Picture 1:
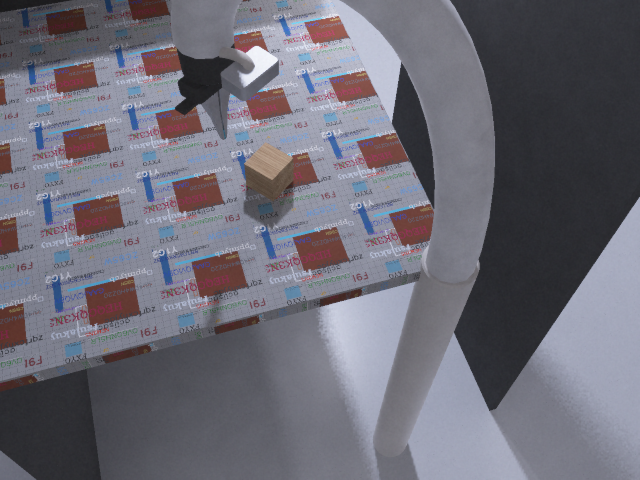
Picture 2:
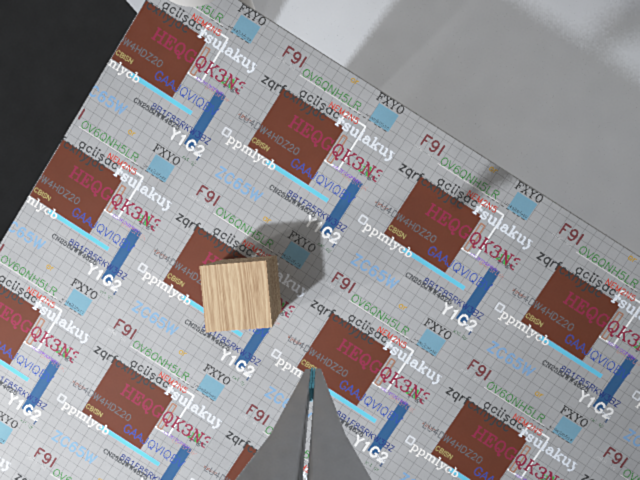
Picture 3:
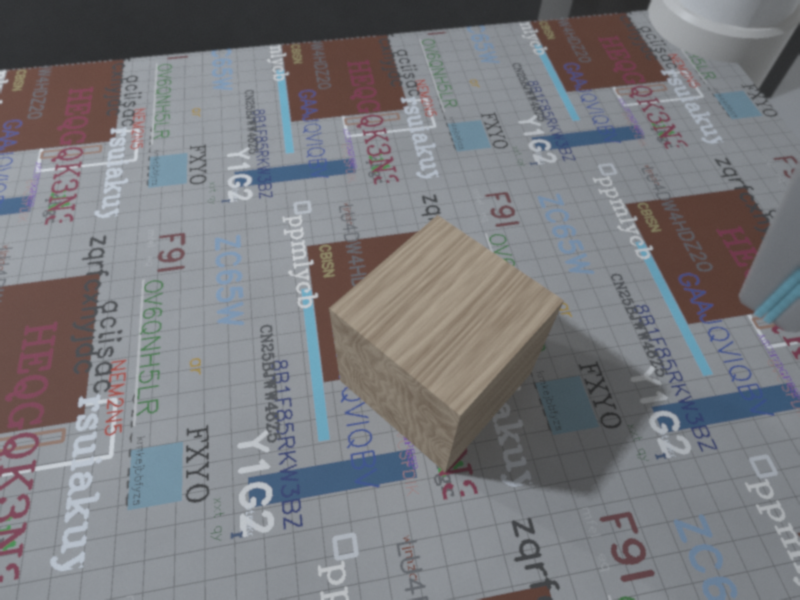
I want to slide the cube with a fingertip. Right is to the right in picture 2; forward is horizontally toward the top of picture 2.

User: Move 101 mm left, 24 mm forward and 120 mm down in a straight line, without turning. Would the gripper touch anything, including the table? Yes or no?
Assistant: Yes
